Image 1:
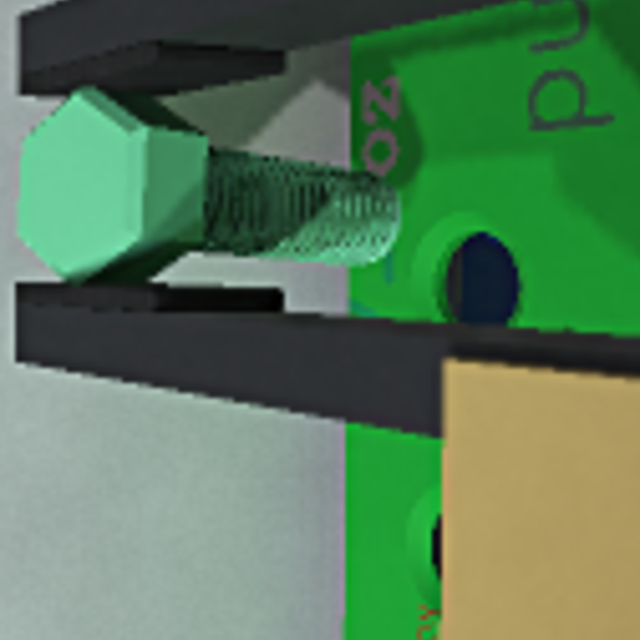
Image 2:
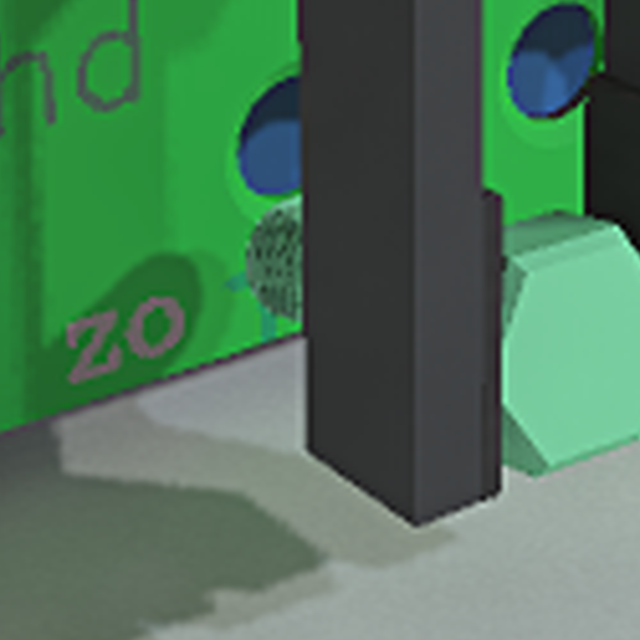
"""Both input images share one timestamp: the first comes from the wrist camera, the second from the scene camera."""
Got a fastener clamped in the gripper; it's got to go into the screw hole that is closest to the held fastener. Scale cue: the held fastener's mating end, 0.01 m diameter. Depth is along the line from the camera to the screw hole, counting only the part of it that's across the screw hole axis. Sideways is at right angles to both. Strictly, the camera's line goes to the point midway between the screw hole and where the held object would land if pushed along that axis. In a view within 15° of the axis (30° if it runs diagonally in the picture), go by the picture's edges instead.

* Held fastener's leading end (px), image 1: (361, 218)
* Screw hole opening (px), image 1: (464, 285)
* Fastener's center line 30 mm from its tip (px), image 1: (148, 193)
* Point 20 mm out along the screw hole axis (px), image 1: (304, 286)
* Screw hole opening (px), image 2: (303, 143)
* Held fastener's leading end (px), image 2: (297, 255)
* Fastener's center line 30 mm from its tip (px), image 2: (509, 328)
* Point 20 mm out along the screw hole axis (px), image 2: (449, 226)
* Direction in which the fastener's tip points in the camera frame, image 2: [-0.60, -0.09, 0.80]
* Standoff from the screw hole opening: 9 mm
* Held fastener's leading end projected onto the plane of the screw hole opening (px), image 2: (234, 217)
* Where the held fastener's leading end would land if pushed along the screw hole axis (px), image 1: (430, 219)

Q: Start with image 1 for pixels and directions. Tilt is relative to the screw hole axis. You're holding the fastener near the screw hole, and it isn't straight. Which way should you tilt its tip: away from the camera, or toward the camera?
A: toward

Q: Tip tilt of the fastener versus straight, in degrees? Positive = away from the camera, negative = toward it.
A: +12°

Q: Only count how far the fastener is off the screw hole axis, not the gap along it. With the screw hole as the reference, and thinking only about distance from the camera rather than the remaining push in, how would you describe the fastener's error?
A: Further from the camera than the target

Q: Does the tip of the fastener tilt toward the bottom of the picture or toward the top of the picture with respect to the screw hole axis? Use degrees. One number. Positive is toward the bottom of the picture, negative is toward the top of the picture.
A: 3

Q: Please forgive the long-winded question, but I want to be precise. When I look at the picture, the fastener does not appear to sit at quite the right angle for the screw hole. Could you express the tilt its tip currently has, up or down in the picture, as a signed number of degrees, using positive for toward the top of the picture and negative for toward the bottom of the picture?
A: -3°
